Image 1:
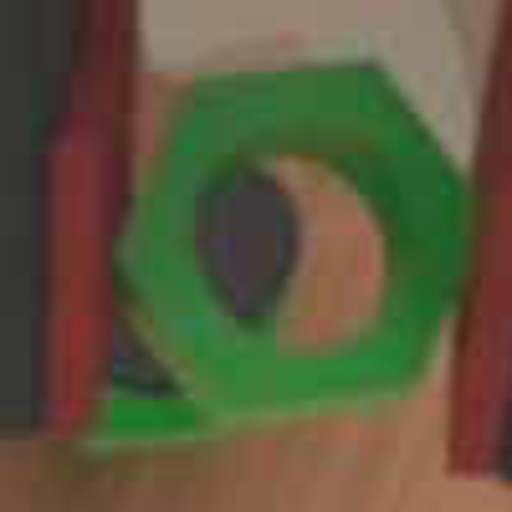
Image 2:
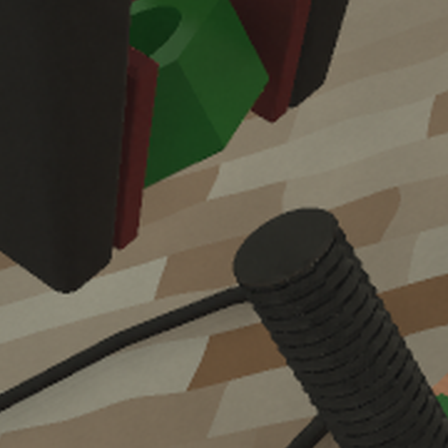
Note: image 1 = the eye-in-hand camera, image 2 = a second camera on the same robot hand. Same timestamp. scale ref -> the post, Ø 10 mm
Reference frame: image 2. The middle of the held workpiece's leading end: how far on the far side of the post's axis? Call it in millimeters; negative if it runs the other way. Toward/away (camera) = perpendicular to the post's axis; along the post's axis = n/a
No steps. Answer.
+2
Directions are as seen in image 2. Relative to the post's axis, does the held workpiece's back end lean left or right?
Right
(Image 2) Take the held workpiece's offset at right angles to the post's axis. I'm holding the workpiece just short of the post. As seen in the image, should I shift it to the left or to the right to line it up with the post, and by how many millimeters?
To the right, 3 mm
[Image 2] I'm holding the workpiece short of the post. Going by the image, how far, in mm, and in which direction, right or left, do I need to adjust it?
3 mm, right
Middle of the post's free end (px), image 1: [219, 236]
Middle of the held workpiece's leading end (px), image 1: [279, 264]
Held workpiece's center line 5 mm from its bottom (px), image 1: [293, 246]
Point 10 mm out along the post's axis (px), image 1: [249, 201]
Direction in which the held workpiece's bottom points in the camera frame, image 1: [-0.08, -0.03, 1.00]
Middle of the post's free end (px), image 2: [281, 243]
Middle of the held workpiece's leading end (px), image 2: [168, 132]
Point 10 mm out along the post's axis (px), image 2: [227, 151]
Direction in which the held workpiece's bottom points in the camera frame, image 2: [0.50, 0.72, 0.48]
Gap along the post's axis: 13 mm
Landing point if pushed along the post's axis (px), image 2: [241, 252]
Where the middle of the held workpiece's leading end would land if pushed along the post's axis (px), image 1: [237, 306]
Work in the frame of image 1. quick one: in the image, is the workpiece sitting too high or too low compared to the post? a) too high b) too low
b
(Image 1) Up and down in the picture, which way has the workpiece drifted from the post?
Down
